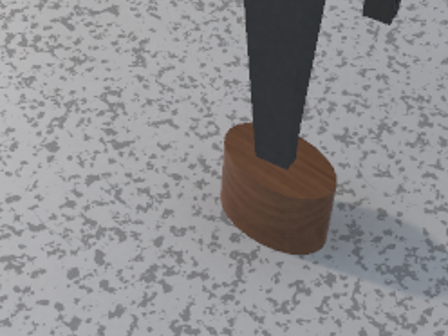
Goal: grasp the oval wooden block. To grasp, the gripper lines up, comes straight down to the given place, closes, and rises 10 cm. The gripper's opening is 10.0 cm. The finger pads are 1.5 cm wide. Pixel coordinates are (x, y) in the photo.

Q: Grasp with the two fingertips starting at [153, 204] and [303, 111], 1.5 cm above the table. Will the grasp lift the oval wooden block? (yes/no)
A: no
